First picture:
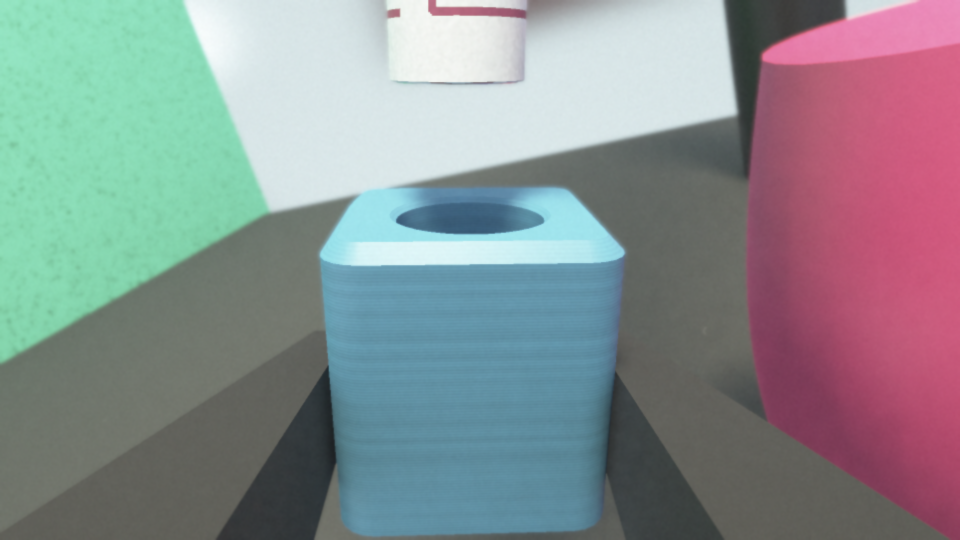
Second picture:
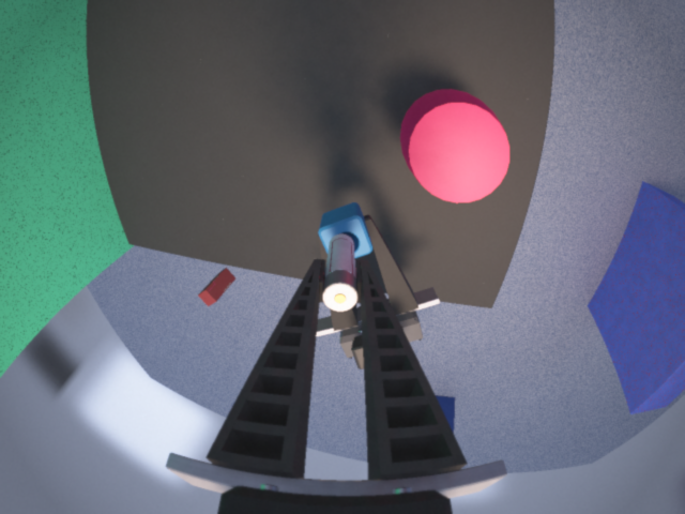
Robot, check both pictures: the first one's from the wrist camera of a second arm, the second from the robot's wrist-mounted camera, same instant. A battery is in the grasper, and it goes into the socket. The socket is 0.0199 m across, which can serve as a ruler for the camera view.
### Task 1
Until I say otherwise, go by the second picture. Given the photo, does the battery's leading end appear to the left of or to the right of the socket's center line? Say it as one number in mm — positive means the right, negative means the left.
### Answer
-4
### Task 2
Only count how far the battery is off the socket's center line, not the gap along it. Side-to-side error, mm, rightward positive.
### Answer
-4 mm
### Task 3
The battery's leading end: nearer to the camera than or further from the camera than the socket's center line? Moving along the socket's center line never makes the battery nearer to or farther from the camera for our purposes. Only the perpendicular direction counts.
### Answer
Nearer
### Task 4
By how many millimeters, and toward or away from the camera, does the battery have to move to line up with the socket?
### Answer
6 mm away from the camera.
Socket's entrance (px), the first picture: (470, 213)
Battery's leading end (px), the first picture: (457, 82)
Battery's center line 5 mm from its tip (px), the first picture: (457, 43)
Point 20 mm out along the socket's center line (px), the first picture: (470, 54)
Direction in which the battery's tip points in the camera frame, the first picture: [0.00, 0.95, 0.32]
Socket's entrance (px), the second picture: (346, 243)
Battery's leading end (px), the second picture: (341, 245)
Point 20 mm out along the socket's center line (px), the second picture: (346, 255)
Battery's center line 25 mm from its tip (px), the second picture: (341, 261)
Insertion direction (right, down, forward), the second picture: [0.01, -0.46, 0.89]
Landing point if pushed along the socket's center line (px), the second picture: (341, 236)
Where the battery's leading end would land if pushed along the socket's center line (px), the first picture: (457, 201)
